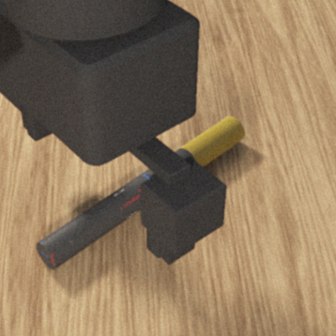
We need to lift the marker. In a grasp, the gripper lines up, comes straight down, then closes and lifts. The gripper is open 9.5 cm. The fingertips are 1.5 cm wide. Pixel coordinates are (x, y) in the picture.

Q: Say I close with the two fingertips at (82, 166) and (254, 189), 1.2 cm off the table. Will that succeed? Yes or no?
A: No
